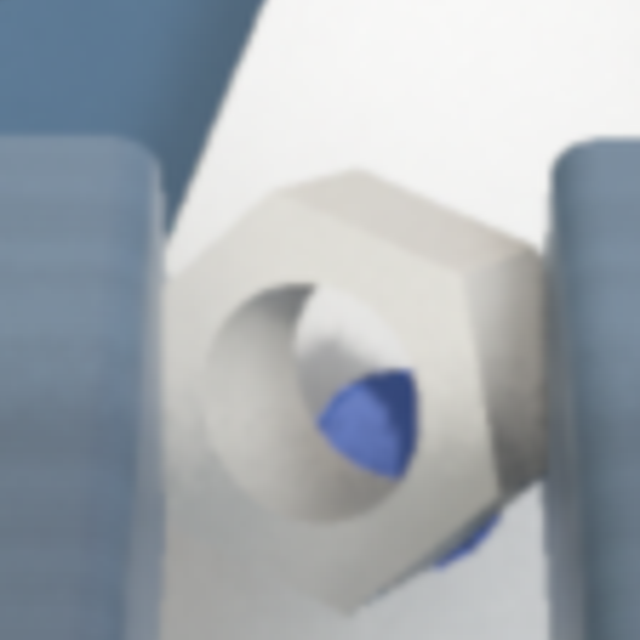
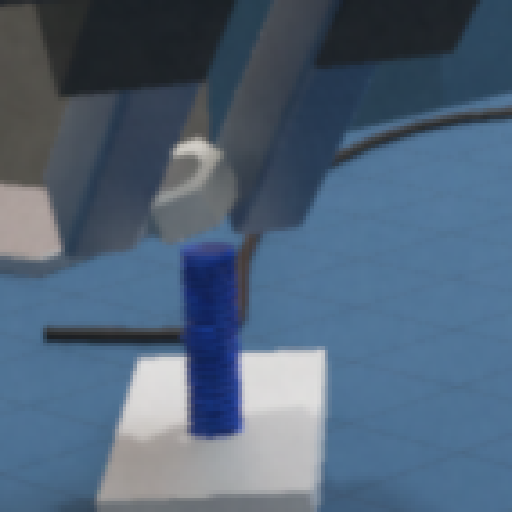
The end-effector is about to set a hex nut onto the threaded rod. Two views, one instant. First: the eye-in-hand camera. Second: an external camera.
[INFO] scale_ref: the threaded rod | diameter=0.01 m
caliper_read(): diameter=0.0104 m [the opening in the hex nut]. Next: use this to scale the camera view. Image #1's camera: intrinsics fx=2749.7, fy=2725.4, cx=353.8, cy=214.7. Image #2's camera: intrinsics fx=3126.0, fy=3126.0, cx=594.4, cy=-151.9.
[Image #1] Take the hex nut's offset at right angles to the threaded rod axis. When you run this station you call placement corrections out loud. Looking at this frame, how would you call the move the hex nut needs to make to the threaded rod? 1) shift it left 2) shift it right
2
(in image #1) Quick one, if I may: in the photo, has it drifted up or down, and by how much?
Up, 5 mm
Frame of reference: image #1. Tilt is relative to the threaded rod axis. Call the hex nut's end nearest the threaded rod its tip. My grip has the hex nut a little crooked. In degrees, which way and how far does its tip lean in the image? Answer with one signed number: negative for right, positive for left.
-26.7°
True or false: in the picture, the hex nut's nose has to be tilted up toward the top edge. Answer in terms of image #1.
False
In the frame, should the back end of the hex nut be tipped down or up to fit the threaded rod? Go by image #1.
up
